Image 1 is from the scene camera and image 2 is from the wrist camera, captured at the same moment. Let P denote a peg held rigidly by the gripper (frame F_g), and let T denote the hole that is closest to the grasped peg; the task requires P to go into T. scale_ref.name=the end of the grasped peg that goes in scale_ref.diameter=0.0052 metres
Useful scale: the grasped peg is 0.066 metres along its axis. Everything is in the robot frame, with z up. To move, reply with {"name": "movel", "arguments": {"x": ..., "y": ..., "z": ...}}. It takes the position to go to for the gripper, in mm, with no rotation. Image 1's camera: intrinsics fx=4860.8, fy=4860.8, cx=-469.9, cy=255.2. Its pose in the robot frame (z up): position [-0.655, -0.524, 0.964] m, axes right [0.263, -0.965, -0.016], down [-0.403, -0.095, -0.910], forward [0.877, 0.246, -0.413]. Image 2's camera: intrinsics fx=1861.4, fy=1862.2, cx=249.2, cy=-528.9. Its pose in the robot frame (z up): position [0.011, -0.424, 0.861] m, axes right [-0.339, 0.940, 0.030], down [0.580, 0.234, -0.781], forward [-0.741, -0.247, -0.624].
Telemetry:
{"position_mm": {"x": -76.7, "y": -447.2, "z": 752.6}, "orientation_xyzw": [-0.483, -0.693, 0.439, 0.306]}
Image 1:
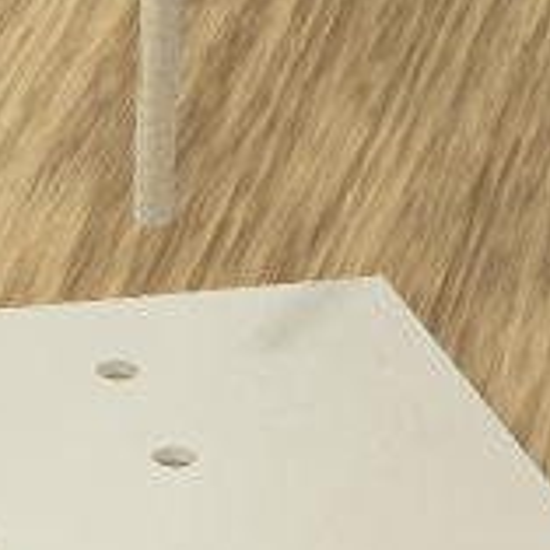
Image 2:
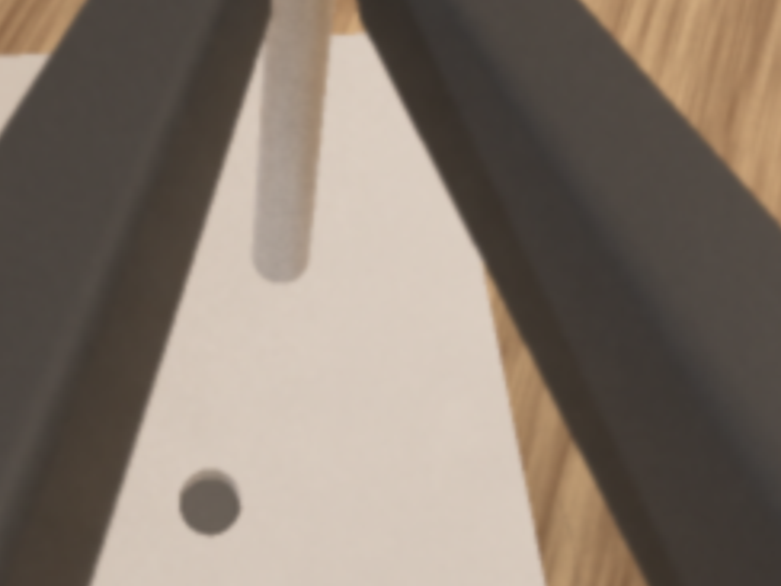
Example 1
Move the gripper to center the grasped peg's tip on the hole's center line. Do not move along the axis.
{"name": "movel", "arguments": {"x": -70.1, "y": -450.7, "z": 752.6}}
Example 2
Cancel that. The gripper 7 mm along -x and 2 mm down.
{"name": "movel", "arguments": {"x": -83.7, "y": -447.2, "z": 750.6}}
